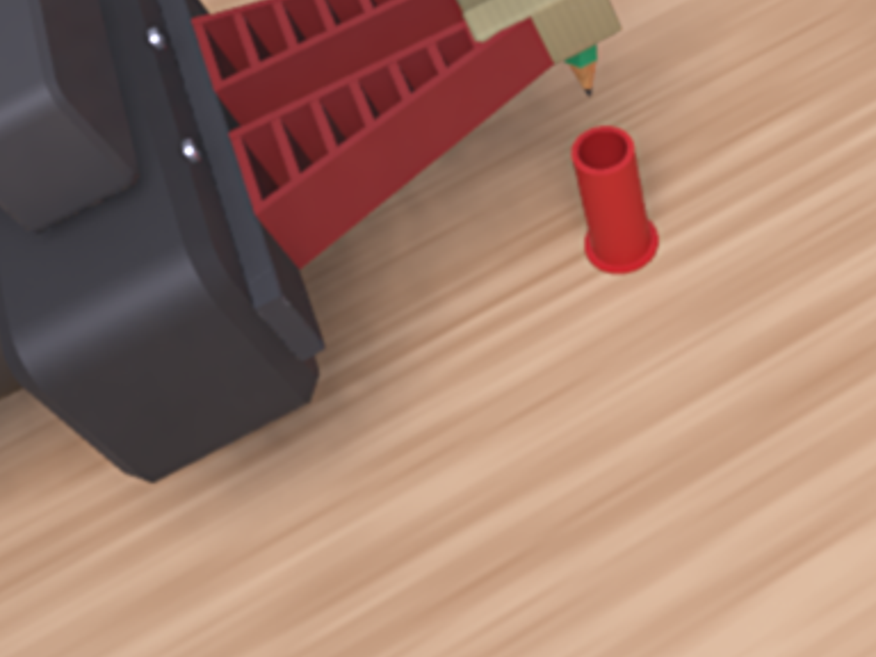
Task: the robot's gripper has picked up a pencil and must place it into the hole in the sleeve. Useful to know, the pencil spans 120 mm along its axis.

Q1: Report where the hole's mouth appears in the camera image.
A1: (602, 149)

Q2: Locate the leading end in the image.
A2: (589, 95)

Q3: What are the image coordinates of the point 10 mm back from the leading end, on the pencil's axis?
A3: (583, 65)

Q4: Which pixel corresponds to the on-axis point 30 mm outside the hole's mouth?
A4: (585, 65)

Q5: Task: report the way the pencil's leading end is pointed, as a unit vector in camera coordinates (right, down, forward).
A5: [0.10, 0.64, 0.76]

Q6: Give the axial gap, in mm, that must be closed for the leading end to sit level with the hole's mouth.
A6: 22 mm

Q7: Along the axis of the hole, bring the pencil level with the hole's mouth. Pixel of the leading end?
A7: (601, 155)

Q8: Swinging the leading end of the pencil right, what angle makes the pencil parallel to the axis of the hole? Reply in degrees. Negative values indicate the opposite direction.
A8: 0

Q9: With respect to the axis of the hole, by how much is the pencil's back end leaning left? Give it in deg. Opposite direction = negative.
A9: 0

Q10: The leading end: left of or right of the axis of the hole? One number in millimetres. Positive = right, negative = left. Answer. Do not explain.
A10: -1

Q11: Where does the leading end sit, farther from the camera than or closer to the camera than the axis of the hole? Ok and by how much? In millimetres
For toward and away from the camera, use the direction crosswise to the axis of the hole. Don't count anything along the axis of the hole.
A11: 2 mm closer

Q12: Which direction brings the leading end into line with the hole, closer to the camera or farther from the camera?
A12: Farther
